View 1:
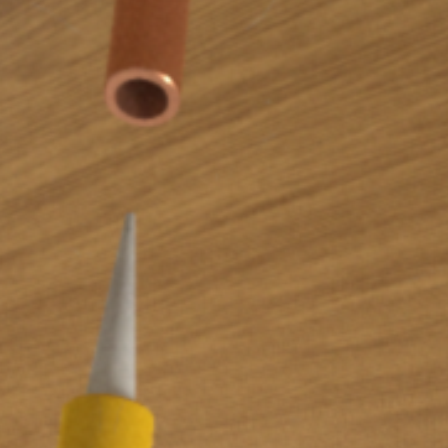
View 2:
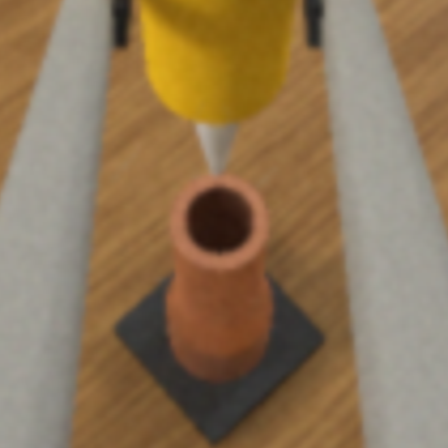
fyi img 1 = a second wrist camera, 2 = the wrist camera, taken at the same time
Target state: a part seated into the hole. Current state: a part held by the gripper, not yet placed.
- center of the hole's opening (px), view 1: [141, 99]
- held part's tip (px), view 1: [130, 215]
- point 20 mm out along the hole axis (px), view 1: [134, 167]
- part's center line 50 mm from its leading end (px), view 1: [108, 410]
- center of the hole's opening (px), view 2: [219, 220]
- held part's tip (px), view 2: [217, 170]
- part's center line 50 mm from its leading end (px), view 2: [217, 60]
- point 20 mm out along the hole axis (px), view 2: [219, 189]
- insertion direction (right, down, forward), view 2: [0.00, 0.44, 0.90]
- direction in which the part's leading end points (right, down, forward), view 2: [0.00, 0.44, 0.90]
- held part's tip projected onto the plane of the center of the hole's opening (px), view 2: [217, 225]
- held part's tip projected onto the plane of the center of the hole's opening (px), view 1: [143, 96]
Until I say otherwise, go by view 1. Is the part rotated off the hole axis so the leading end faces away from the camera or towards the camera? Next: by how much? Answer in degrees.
0°
